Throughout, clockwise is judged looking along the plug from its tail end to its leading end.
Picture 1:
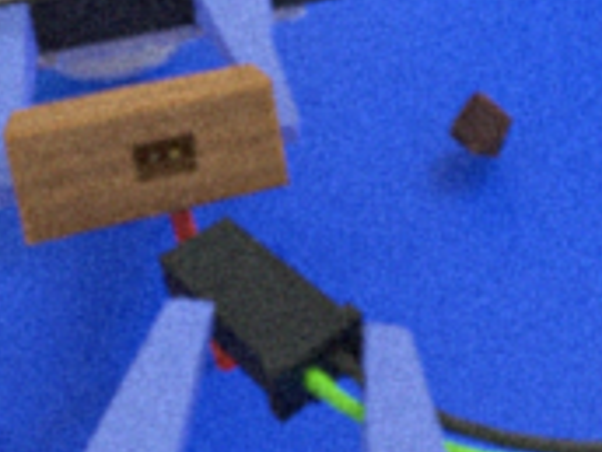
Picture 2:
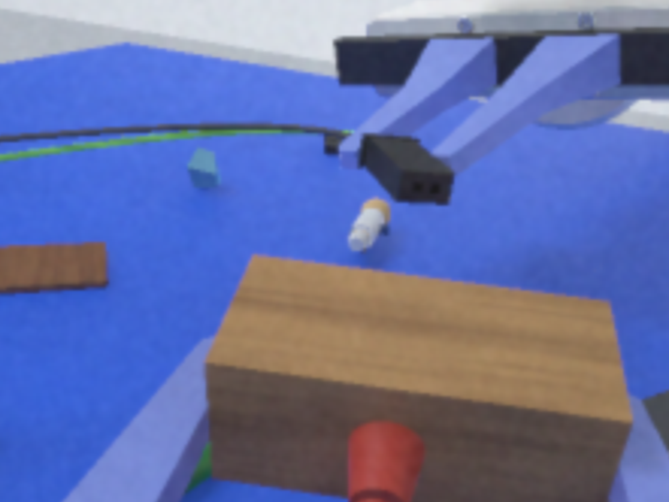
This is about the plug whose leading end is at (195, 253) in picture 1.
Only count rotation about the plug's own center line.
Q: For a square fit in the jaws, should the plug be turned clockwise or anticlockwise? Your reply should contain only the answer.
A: clockwise

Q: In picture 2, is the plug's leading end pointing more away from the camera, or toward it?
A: toward

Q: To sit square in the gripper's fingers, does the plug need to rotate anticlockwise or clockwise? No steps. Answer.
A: clockwise
